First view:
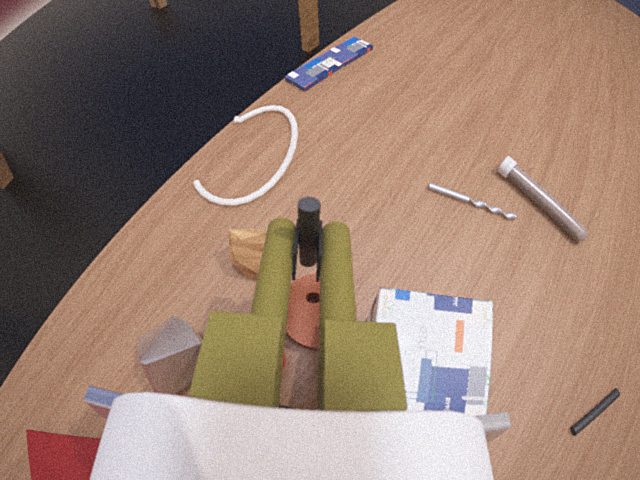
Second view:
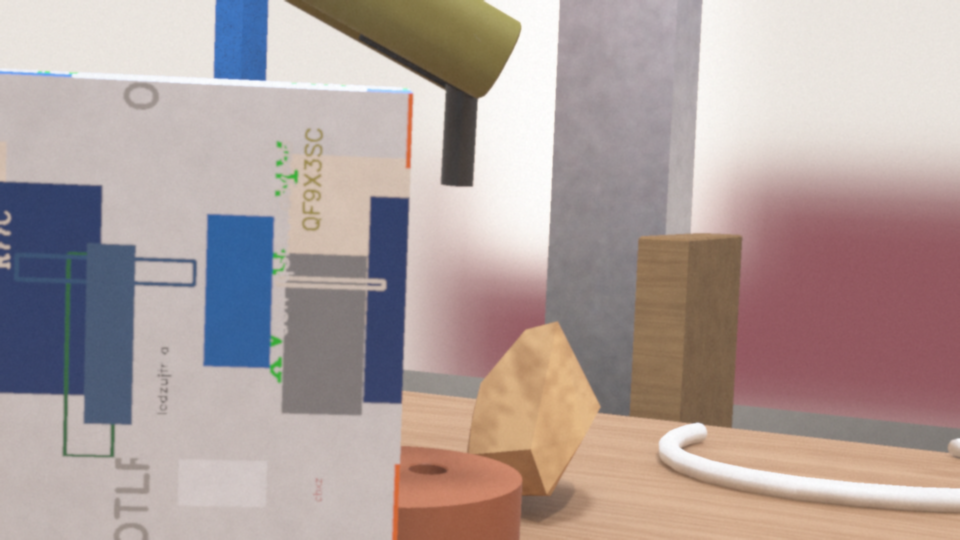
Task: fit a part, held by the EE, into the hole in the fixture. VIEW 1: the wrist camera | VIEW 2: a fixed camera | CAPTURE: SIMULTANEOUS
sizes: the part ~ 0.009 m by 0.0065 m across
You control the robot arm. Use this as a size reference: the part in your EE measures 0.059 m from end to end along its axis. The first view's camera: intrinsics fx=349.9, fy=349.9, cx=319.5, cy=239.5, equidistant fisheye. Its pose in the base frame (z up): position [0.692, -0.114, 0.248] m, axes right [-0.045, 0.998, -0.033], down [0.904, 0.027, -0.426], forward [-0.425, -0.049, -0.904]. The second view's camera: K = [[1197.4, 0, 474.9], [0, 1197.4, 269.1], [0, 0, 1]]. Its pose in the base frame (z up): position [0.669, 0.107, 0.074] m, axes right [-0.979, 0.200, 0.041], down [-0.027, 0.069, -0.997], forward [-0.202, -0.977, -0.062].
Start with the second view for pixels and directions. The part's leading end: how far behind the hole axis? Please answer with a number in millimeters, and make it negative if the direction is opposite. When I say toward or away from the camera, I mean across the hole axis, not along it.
+1
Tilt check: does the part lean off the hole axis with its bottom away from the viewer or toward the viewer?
Away
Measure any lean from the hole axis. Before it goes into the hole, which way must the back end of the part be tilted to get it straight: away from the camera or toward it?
The back end must be tilted 4.1° away from the camera.
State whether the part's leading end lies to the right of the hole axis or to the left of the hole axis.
Right
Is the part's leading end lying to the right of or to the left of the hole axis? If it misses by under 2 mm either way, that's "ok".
Right
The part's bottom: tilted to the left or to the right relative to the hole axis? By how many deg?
0.9 degrees left
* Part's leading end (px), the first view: (307, 261)
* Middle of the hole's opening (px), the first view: (313, 297)
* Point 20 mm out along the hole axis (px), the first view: (311, 289)
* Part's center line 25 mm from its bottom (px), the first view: (308, 241)
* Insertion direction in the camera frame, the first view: [0.03, 0.43, 0.90]
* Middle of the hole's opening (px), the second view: (427, 468)
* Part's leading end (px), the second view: (456, 185)
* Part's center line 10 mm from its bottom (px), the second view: (459, 135)
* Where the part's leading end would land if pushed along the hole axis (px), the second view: (445, 468)
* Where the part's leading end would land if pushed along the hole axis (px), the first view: (313, 292)
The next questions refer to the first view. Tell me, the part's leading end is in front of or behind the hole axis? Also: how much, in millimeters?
4 mm behind
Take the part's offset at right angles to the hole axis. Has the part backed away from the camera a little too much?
Yes
